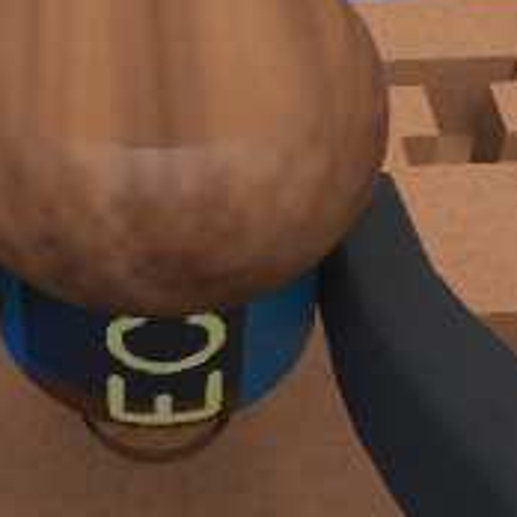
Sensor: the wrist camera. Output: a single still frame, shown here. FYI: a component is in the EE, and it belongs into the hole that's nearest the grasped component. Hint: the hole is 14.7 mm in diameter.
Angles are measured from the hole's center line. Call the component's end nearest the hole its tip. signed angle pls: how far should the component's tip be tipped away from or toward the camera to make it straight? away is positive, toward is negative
+4°
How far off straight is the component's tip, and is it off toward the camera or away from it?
4°, toward the camera
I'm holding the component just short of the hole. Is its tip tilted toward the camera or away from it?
Toward the camera.
